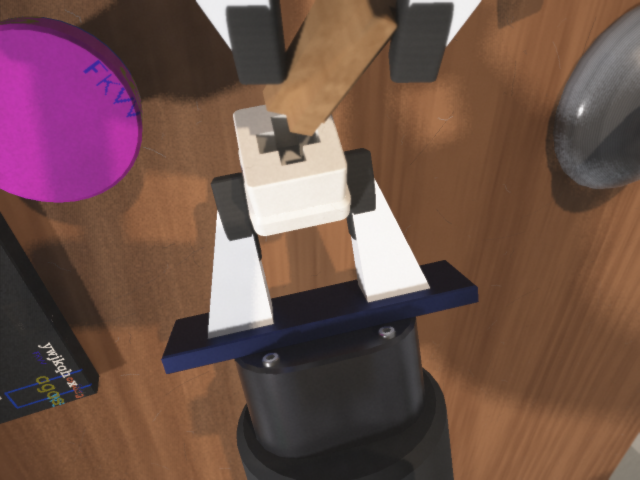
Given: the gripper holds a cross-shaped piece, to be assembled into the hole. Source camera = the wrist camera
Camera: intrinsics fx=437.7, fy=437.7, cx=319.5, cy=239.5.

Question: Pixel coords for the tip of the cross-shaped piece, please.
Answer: (293, 108)
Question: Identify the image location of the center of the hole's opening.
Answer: (288, 138)
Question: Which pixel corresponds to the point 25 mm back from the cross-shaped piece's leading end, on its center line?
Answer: (356, 16)
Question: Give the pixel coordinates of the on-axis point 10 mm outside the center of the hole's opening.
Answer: (284, 110)
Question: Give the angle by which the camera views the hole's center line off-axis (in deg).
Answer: 38 degrees
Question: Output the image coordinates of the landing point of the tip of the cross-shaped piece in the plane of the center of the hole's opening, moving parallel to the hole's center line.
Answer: (297, 140)
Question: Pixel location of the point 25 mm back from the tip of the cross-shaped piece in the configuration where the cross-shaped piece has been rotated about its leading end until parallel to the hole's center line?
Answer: (282, 8)
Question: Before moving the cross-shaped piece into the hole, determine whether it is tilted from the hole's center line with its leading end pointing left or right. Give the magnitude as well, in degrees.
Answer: Left, 32 degrees
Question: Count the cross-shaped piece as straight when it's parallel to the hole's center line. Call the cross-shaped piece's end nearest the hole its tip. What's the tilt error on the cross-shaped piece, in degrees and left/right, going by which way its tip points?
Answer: 32° left
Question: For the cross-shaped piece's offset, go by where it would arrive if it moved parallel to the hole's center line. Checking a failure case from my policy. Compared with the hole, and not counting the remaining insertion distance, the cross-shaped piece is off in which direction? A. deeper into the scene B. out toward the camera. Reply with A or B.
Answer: B
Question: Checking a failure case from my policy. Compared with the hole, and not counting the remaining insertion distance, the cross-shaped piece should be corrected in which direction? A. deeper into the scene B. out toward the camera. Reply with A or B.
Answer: A
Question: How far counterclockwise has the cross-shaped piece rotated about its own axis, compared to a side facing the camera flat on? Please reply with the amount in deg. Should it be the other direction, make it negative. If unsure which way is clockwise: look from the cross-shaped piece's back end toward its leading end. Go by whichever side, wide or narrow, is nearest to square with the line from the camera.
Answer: 36
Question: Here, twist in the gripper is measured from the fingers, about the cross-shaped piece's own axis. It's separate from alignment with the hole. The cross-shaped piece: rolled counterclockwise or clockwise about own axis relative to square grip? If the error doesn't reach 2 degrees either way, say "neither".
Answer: Counterclockwise
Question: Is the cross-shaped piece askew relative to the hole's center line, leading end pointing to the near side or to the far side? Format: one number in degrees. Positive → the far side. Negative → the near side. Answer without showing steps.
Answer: -2
